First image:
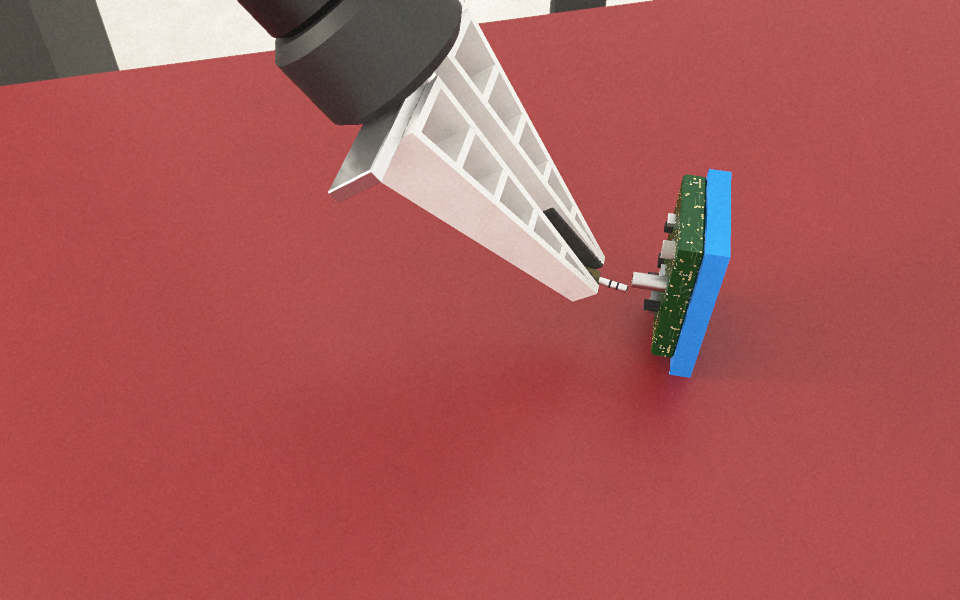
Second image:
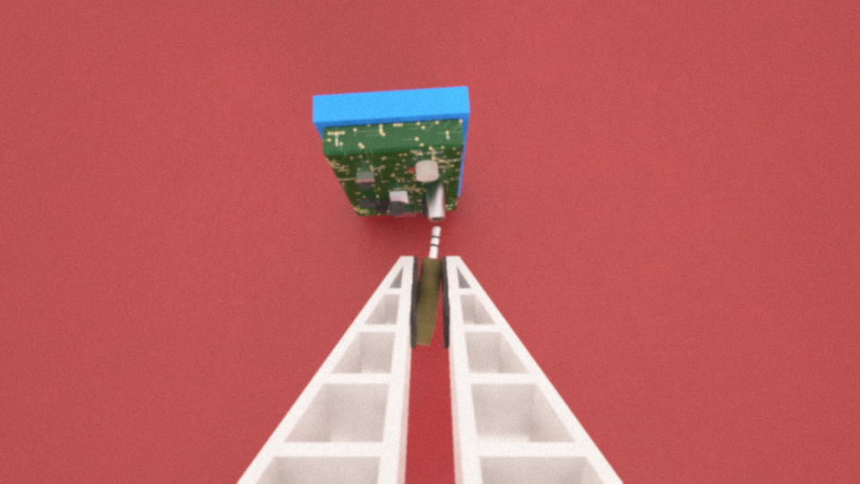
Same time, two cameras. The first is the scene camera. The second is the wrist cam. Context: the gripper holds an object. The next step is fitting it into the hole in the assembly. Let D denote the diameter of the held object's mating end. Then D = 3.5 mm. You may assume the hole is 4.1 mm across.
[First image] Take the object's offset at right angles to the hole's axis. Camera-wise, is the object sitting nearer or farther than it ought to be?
farther
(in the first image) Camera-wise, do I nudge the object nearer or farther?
nearer
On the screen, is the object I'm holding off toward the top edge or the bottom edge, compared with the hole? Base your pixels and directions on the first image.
bottom
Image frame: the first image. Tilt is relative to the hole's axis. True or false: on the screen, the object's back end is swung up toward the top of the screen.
True
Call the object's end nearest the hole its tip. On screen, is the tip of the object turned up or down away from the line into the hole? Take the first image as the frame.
down
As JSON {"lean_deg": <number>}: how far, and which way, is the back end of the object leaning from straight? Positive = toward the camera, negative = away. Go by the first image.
{"lean_deg": -6.3}
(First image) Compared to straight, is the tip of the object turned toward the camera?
Yes
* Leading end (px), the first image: (627,289)
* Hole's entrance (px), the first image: (632,279)
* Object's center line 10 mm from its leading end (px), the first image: (606,282)
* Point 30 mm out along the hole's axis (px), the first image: (565,269)
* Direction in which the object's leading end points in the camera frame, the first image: [0.93, 0.30, -0.21]
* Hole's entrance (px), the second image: (436,219)
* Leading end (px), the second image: (436,226)
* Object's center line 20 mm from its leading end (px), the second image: (430,275)
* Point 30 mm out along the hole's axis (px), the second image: (441,295)
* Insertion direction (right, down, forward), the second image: [-0.06, -0.97, 0.24]
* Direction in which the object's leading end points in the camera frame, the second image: [0.13, -0.96, 0.26]
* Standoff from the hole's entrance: 1.1 mm
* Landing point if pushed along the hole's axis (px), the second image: (436,224)
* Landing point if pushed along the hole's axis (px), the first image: (630,289)
